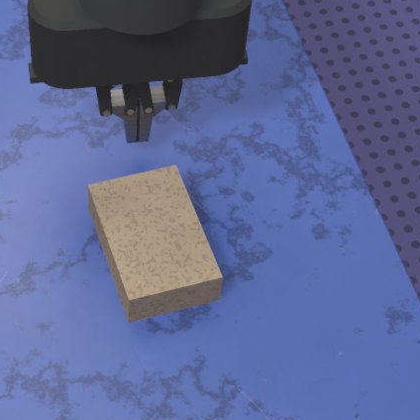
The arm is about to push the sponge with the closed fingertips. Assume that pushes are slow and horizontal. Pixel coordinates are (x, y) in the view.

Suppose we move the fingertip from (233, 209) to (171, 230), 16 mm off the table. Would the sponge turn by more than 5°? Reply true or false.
false
